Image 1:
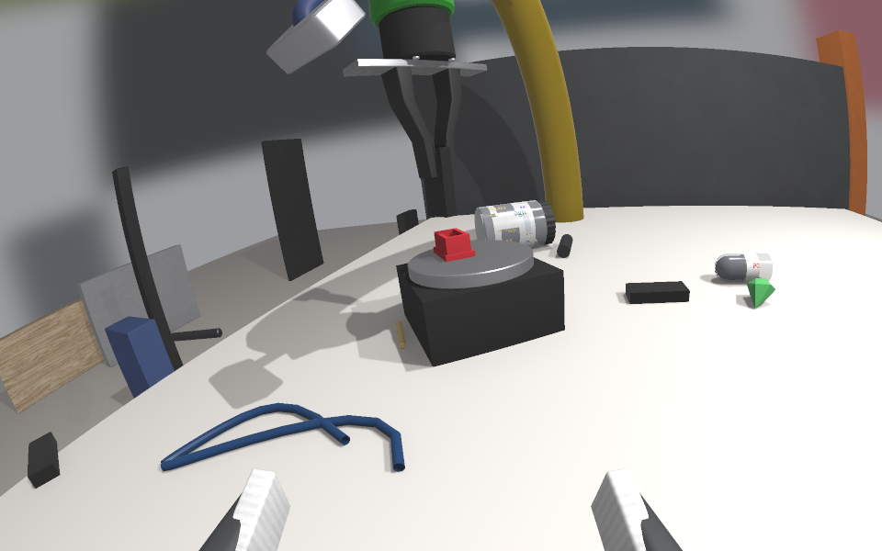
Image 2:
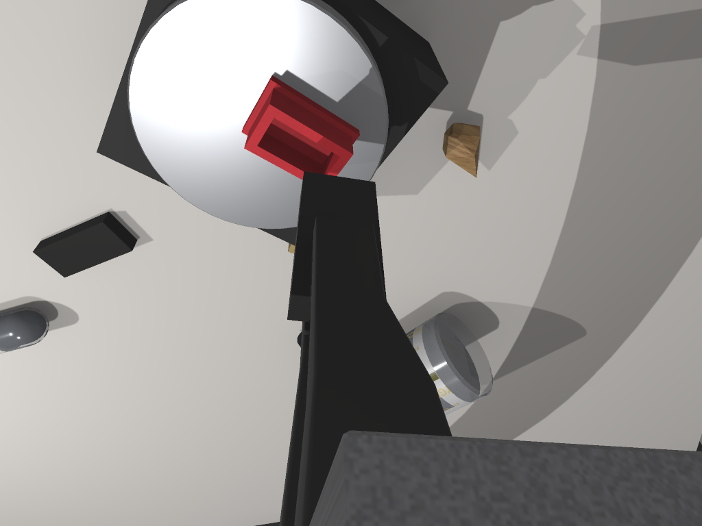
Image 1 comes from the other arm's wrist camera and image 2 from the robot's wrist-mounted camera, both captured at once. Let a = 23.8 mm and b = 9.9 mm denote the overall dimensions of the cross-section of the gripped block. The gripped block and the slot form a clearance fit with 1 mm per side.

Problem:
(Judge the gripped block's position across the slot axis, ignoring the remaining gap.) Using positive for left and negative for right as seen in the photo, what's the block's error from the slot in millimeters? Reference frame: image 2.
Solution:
-13.4 mm

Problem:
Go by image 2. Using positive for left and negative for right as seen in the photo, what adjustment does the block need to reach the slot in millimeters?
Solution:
+13.4 mm

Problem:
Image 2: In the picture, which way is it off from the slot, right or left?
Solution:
right

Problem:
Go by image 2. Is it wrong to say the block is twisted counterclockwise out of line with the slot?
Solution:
No

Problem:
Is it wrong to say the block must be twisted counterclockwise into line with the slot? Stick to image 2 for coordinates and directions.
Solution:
Yes

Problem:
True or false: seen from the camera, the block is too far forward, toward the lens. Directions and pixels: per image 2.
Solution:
False

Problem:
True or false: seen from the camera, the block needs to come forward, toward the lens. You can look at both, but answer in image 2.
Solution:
True
